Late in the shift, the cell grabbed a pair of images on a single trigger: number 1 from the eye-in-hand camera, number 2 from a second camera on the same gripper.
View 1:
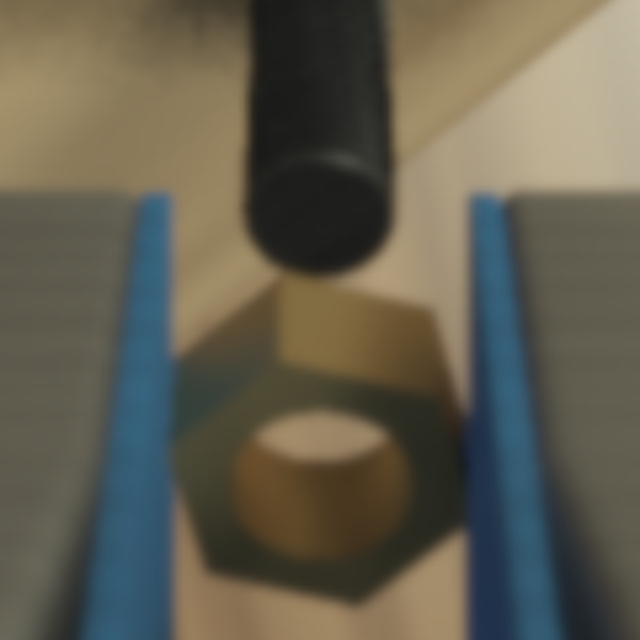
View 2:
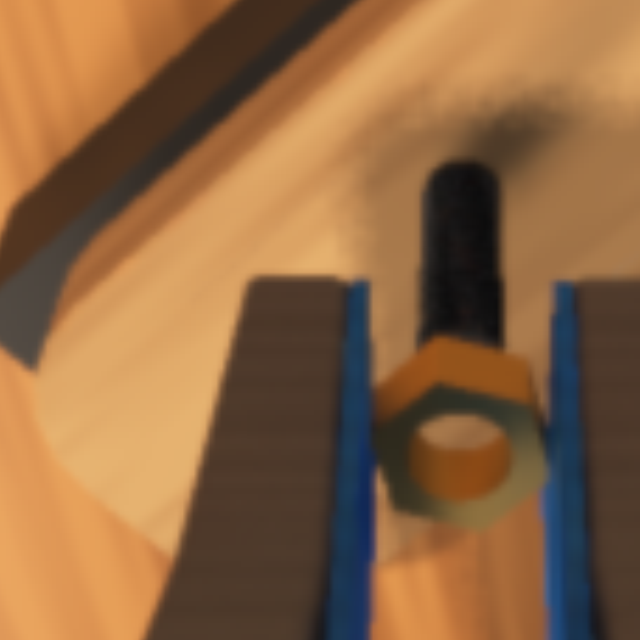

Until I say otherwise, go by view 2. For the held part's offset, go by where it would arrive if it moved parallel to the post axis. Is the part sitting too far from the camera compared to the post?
No
